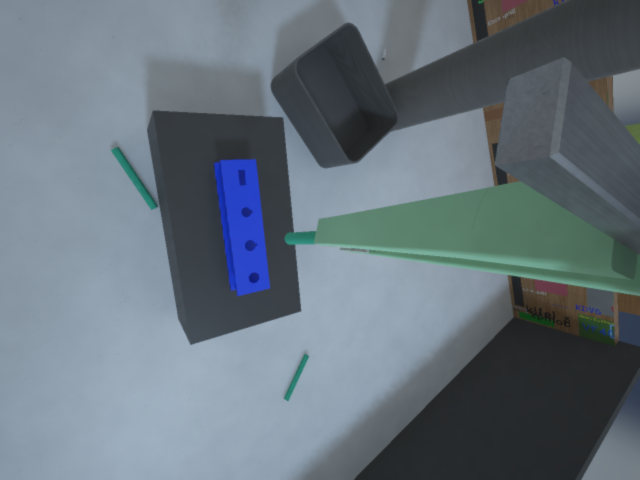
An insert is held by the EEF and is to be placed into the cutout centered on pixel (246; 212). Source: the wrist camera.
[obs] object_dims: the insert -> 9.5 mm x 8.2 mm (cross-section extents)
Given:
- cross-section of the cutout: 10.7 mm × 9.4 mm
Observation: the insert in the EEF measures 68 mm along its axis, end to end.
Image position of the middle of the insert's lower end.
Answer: (290, 238)

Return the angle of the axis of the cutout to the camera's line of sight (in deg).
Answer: 18.7 degrees

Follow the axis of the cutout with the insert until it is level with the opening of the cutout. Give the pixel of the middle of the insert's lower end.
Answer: (247, 229)

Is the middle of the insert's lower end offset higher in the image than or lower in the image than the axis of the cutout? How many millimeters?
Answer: Lower, 16.0 mm

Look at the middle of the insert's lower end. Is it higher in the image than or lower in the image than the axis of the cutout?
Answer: Lower

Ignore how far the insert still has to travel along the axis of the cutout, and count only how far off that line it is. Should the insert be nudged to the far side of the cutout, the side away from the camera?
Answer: No

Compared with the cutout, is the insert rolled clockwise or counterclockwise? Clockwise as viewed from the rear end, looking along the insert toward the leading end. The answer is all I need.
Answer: Clockwise

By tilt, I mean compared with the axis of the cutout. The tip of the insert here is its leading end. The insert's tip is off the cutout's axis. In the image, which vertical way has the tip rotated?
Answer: Down

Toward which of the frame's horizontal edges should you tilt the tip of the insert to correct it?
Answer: Toward the top edge

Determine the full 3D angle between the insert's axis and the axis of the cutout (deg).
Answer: 6.2 degrees

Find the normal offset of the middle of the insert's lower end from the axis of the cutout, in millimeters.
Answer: 16.3 mm
